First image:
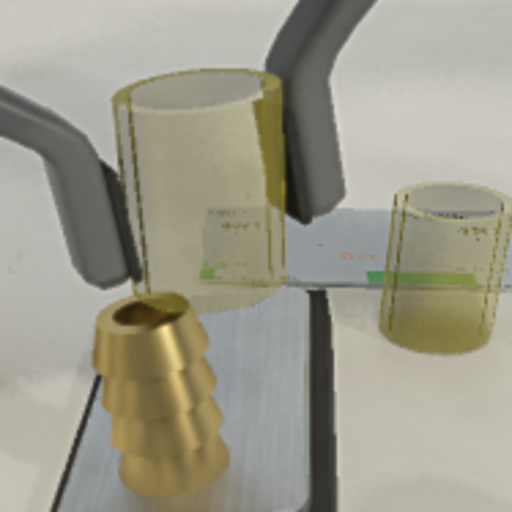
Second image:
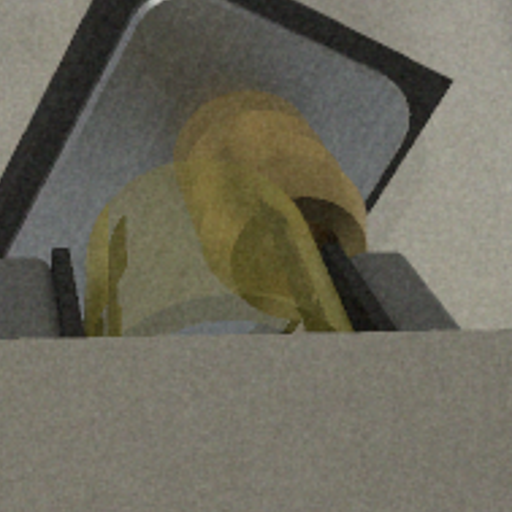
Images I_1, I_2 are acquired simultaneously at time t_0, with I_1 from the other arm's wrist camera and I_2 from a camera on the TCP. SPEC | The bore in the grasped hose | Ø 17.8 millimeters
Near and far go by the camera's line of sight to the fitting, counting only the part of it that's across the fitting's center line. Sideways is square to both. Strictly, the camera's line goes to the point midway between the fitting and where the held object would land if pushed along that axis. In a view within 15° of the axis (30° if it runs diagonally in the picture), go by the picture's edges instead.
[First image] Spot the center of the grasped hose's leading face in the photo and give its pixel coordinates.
(208, 281)
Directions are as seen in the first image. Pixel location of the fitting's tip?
(142, 312)
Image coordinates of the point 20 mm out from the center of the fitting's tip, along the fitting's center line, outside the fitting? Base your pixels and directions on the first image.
(113, 176)
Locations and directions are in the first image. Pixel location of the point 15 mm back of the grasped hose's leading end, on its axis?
(201, 179)
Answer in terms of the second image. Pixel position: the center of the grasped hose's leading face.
(198, 263)
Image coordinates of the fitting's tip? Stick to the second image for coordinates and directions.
(299, 259)
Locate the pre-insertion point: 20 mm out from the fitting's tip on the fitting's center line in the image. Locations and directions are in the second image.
(363, 378)
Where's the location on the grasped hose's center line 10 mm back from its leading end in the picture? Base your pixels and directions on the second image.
(208, 314)
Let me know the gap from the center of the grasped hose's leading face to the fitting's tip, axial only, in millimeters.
1.6
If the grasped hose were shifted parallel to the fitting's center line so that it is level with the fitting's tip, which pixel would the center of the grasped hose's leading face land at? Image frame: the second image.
(196, 255)
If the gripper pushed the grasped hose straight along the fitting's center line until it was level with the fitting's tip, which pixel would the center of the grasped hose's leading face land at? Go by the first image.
(210, 291)
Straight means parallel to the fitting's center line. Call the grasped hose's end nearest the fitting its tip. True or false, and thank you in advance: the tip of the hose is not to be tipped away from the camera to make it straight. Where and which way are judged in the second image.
True
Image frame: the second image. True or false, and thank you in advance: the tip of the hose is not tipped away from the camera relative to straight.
False
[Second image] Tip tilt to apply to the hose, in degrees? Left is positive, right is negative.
+3.6°
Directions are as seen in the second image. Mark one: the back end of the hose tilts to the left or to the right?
left
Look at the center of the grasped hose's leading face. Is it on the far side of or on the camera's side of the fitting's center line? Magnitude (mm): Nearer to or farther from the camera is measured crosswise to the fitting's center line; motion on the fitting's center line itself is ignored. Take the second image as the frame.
4.8 mm to the camera's side
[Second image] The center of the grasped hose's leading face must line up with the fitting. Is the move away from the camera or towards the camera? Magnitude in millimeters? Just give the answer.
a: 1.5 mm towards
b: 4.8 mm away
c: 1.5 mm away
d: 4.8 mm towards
b
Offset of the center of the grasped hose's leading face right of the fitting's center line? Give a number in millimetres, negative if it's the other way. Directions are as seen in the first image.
10.0
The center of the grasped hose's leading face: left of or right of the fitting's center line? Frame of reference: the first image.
right
